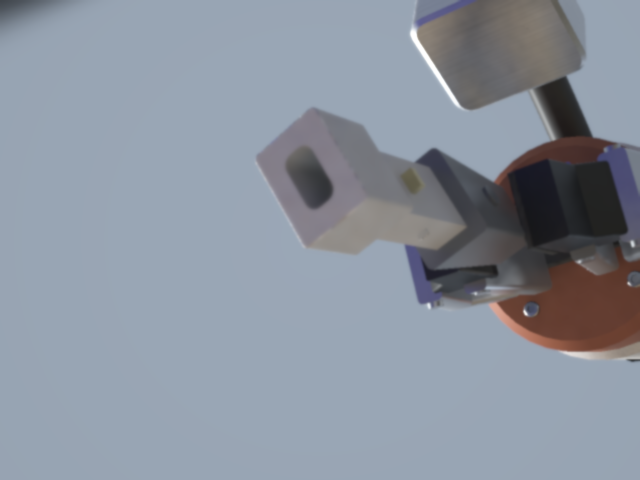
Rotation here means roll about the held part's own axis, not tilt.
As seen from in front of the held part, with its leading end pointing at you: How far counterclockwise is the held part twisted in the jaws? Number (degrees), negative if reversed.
+18.5
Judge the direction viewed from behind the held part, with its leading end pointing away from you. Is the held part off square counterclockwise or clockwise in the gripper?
Clockwise
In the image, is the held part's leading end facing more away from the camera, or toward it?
Toward
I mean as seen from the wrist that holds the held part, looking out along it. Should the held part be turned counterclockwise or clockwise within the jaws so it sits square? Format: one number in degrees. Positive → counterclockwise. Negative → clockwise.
+18.5
